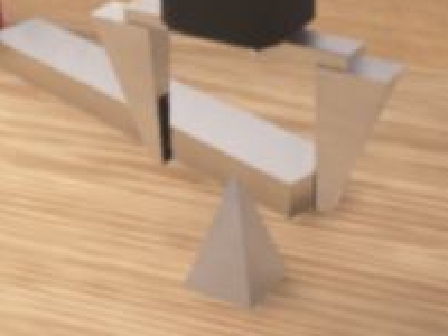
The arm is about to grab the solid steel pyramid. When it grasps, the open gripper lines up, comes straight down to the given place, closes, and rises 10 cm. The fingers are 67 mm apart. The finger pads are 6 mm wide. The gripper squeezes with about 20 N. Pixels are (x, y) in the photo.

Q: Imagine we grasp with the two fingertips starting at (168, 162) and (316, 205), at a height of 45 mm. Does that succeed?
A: Yes
